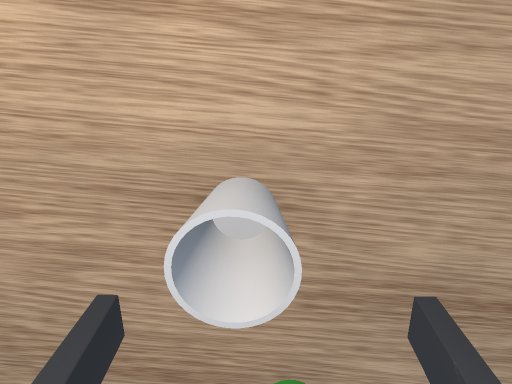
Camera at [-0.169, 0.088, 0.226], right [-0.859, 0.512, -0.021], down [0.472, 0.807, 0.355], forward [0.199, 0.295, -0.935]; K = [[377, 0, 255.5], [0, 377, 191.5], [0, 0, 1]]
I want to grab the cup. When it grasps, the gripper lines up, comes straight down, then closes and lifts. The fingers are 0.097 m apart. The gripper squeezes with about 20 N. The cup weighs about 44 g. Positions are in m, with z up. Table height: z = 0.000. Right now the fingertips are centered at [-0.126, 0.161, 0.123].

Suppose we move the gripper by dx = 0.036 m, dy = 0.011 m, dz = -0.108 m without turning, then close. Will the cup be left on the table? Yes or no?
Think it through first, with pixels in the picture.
Open fingertips: [147, 238] and [300, 239]
Their height above the table: 0.014 m
Way in: clear.
The fingers overlap it by 0.059 m from their tips.
Width at the pads: 0.062 m
Once gripped, the pads press on it about 10° from head-on.
Weight: about 44 g
Center of mass: [238, 234], 0.015 m horizontally from the middle of where it's gripped
The pads can hold that.
Answer: No

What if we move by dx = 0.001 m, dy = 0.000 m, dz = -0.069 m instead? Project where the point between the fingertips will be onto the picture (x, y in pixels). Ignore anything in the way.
[263, 226]

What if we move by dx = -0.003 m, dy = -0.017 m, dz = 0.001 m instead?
[247, 277]

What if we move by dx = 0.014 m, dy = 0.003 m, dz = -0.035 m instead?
[241, 281]

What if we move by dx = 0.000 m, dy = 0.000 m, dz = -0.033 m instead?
[264, 264]

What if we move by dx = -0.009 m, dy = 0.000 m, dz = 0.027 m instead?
[294, 369]

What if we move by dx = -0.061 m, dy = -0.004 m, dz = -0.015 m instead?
[414, 207]

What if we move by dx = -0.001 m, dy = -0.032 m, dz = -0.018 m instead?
[221, 218]
